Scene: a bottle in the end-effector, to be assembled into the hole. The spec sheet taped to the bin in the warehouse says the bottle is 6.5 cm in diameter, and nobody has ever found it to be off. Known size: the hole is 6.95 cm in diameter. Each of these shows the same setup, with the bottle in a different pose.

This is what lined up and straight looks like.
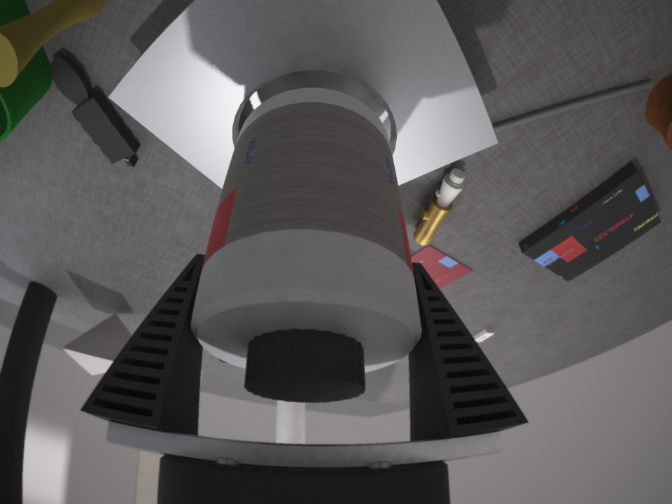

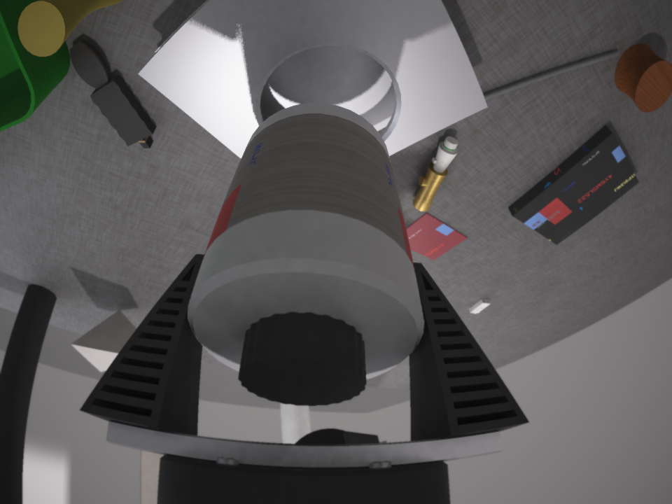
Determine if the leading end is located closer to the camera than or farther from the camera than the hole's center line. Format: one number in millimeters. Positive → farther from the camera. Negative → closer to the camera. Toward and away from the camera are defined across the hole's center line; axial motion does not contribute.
8.5

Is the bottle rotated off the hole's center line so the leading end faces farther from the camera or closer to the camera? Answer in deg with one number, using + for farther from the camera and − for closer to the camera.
9

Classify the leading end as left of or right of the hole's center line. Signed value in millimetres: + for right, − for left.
-9.1
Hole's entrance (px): (329, 110)

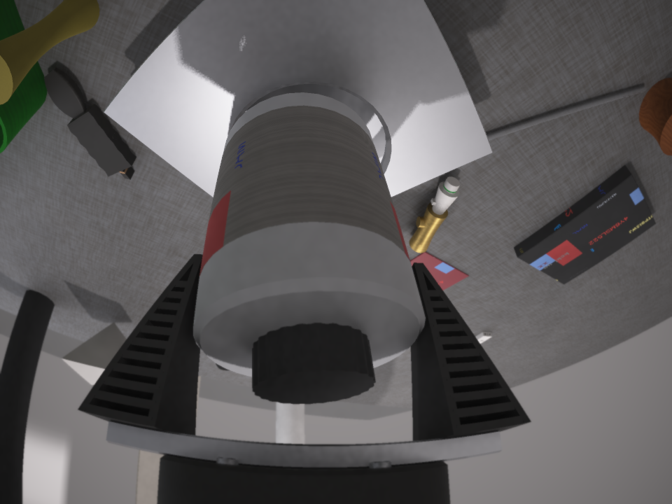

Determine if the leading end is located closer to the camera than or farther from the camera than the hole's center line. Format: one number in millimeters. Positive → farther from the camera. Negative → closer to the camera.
-1.6

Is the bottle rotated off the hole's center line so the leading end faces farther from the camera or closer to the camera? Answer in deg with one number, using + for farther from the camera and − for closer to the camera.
3

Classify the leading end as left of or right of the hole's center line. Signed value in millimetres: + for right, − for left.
-4.5
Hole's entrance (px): (309, 155)

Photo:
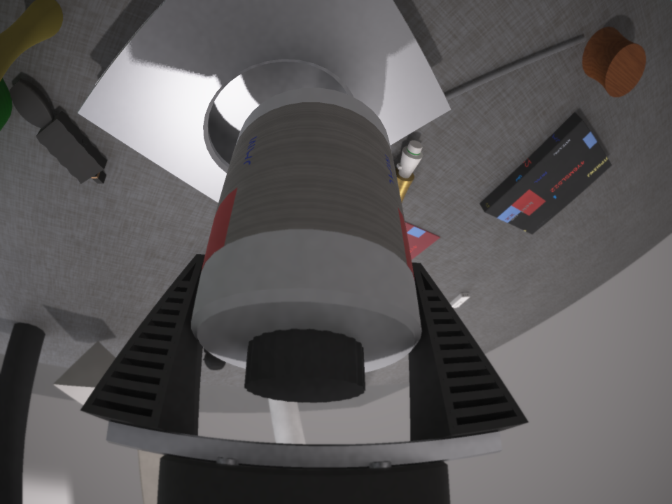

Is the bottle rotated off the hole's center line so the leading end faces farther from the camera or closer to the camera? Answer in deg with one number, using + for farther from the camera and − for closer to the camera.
2

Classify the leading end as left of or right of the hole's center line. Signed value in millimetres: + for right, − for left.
11.7
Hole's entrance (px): (281, 130)

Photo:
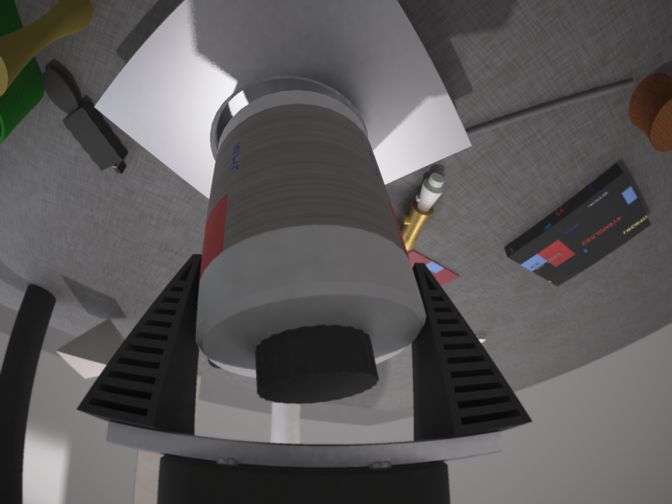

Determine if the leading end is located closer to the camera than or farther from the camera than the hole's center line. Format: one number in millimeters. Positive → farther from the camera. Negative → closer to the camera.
-3.7

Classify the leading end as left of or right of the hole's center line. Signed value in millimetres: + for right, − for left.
2.8
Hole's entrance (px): (288, 148)

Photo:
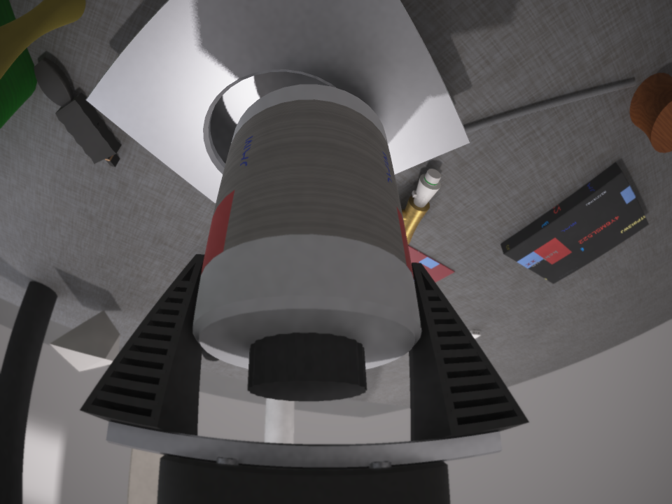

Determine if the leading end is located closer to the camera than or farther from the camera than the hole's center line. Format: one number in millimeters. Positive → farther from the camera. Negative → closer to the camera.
-4.9

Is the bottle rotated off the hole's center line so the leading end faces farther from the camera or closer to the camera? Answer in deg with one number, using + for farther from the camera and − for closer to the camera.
-2

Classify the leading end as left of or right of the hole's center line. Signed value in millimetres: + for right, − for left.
12.1
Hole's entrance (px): (282, 143)

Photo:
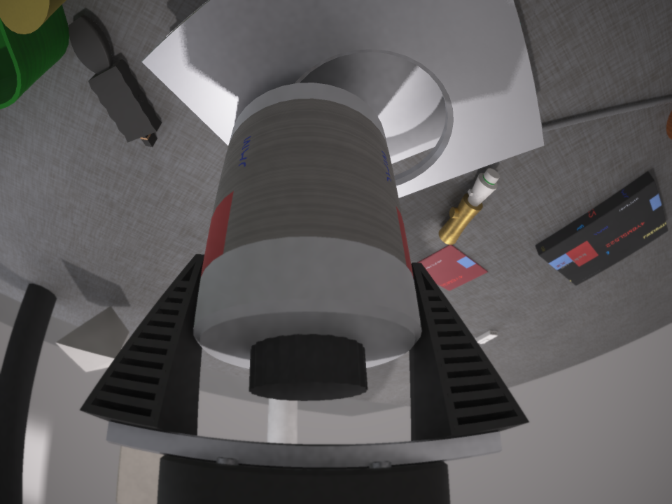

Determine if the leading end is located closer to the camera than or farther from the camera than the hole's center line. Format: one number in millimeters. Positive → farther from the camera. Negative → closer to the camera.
5.5

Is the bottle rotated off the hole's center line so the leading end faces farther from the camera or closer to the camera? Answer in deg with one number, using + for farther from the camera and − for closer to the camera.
-3

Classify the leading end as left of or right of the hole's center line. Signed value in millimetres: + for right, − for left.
-25.3
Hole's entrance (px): (367, 130)

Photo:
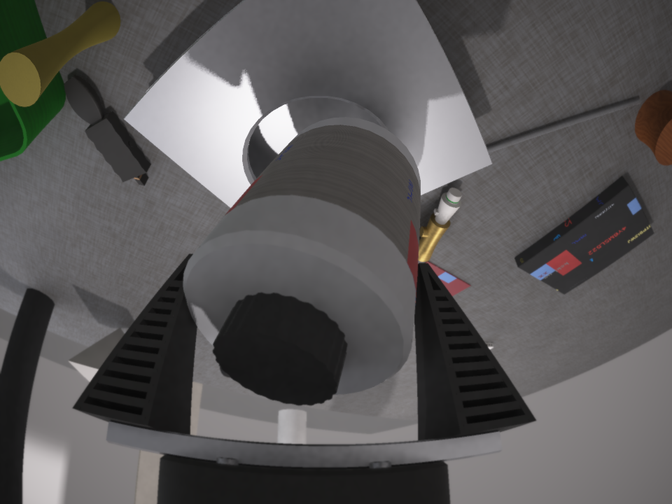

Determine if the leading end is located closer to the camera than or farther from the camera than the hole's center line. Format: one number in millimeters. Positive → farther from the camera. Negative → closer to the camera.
2.6

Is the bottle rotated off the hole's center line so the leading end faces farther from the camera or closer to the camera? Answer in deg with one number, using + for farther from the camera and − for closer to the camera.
13

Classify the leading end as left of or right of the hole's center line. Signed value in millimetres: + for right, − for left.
13.5
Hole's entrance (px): (319, 165)
